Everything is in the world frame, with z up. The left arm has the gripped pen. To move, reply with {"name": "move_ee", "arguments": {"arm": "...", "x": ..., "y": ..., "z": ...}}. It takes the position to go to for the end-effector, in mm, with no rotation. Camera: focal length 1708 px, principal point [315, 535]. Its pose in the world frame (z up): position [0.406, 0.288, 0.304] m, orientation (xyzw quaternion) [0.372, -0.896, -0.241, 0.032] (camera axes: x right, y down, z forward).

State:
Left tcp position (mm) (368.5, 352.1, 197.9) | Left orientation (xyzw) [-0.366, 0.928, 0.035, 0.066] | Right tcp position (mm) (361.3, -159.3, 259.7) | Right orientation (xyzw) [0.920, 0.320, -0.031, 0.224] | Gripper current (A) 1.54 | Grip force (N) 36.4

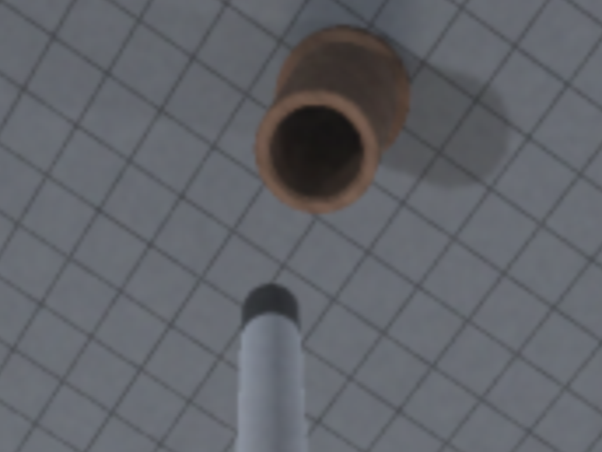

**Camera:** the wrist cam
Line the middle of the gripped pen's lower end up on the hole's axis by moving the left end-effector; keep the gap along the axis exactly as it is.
{"name": "move_ee", "arguments": {"arm": "left", "x": 372.7, "y": 349.9, "z": 197.9}}
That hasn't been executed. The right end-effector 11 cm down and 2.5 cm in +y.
{"name": "move_ee", "arguments": {"arm": "right", "x": 361.3, "y": -134.3, "z": 149.7}}
